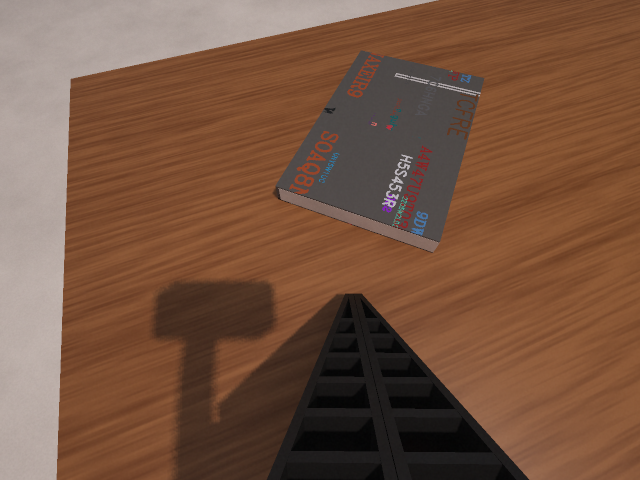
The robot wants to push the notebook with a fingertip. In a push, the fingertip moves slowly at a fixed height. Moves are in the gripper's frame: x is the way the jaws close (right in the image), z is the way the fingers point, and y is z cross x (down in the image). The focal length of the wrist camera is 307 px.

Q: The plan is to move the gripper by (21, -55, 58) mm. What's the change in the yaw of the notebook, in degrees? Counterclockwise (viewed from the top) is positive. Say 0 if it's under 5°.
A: 0
